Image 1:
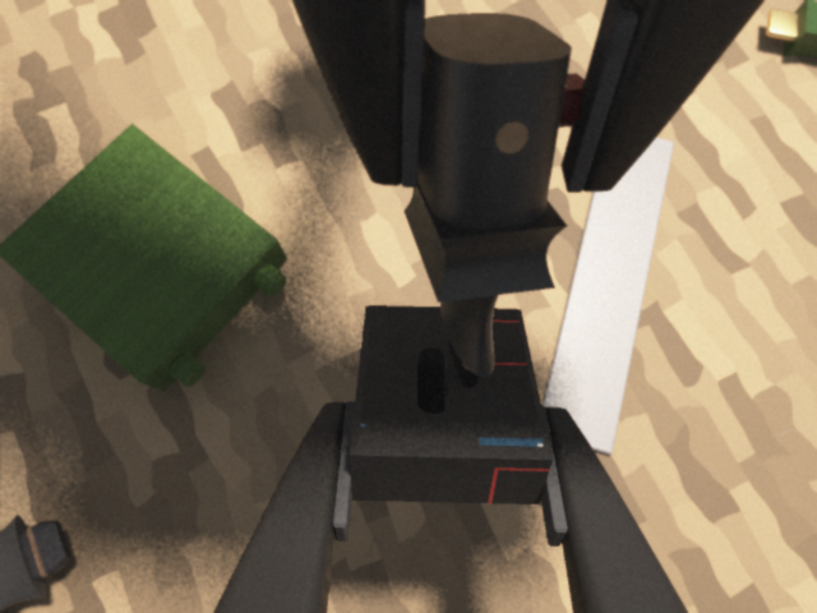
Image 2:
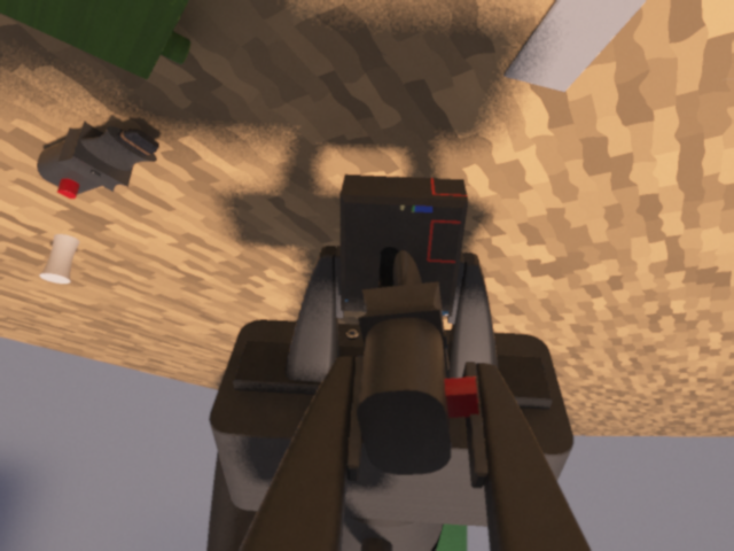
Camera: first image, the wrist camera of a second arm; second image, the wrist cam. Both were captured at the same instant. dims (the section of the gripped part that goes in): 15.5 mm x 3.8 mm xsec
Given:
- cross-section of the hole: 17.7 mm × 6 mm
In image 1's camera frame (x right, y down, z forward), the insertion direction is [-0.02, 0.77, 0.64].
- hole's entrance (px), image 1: x=432, y=379
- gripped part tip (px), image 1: x=462, y=366
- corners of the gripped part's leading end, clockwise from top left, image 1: x=448, y=348, x=462, y=346, x=478, y=386, x=463, y=388
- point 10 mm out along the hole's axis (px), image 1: x=434, y=342
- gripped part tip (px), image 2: x=409, y=271
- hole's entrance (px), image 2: x=389, y=271
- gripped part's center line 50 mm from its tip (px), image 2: x=406, y=393
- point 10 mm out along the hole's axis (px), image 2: x=388, y=290
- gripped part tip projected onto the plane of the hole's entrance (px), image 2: x=409, y=267
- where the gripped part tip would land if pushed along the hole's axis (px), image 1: x=462, y=373

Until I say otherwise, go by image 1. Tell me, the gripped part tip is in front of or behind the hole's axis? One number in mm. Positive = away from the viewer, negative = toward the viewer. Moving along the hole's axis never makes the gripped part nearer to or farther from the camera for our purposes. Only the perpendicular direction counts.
+2.4

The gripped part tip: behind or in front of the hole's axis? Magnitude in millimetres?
behind, 2.4 mm

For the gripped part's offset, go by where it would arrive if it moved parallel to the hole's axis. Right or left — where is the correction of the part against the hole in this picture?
Left

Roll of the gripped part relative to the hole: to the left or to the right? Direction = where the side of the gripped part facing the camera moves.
right

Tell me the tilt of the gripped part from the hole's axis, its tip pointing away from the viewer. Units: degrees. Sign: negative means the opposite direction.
-1.0

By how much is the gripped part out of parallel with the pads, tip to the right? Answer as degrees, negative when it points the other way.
+1.7

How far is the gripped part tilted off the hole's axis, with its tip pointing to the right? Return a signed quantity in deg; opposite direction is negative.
+1.3

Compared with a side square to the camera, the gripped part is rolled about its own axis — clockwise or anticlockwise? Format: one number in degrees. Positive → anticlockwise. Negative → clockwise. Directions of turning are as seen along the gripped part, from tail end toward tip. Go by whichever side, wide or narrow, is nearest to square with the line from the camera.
+18.2

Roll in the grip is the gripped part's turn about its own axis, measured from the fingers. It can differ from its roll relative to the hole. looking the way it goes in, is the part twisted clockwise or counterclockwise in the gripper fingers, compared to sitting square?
counterclockwise

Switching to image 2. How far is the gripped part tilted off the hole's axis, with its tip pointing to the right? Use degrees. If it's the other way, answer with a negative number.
+1.1

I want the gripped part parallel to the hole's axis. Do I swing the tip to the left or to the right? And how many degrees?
left, 1.1°

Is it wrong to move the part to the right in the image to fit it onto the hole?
Yes
